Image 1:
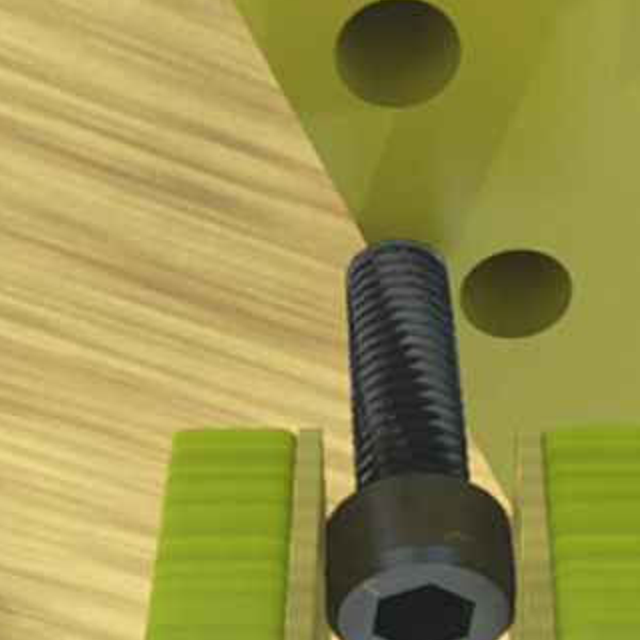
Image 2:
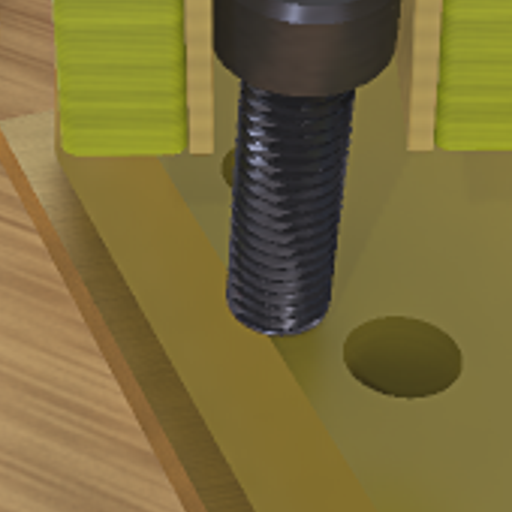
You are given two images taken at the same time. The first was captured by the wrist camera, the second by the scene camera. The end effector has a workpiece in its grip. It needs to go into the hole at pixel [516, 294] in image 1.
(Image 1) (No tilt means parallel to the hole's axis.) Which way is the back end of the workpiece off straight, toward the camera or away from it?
Away from the camera, by 4°.

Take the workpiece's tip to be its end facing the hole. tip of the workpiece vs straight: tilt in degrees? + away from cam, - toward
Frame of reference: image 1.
-4°

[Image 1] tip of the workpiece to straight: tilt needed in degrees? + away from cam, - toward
+4°

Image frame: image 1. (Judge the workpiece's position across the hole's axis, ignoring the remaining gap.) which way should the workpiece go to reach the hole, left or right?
right

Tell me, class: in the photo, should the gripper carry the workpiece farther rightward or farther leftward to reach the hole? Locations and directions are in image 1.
It should carry it farther rightward.

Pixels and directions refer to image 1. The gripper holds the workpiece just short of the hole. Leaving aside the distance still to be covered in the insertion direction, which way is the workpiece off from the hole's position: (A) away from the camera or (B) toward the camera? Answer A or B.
B
